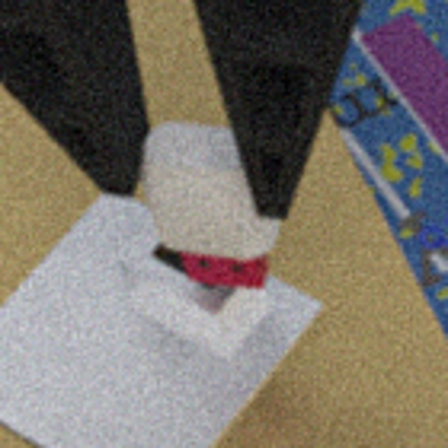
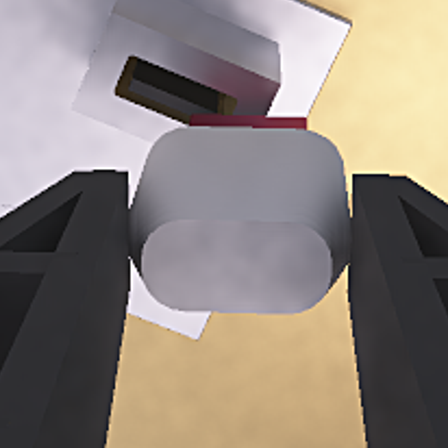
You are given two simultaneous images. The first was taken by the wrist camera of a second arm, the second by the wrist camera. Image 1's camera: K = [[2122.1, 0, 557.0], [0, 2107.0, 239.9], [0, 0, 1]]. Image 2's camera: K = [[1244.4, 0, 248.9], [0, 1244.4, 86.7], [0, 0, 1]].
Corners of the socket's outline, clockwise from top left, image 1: (167, 233), (229, 268), (211, 290), (148, 255)

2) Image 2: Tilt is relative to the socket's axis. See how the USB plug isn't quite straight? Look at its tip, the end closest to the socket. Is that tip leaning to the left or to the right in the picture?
Right

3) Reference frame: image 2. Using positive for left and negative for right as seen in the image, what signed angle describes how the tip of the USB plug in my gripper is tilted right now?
-2°
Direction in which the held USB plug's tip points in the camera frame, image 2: [0.03, -0.28, 0.96]
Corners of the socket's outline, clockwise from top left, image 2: (129, 53), (239, 99), (220, 139), (112, 94)

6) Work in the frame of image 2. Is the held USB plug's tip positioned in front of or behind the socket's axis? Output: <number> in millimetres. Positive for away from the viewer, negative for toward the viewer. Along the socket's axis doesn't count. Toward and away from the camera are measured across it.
2.4
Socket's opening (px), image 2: (175, 96)
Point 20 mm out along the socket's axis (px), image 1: (169, 192)
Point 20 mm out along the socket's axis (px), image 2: (161, 171)
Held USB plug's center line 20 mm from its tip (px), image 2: (242, 206)

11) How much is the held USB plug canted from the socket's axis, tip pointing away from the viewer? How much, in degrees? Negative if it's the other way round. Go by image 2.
3

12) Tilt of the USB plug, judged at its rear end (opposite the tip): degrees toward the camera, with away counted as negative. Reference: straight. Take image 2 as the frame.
3°

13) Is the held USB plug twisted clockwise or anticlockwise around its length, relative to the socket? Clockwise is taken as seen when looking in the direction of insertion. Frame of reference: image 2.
Anticlockwise

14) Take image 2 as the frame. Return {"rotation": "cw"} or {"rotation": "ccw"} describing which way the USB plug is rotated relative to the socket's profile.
{"rotation": "ccw"}
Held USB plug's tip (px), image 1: (229, 275)
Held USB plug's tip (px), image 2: (248, 135)
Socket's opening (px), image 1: (189, 261)

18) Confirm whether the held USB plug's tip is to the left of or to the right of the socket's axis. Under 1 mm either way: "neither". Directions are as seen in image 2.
Right
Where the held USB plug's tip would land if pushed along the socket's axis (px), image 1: (231, 284)
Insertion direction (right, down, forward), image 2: [0.01, -0.32, 0.95]
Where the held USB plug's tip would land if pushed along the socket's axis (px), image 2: (248, 125)
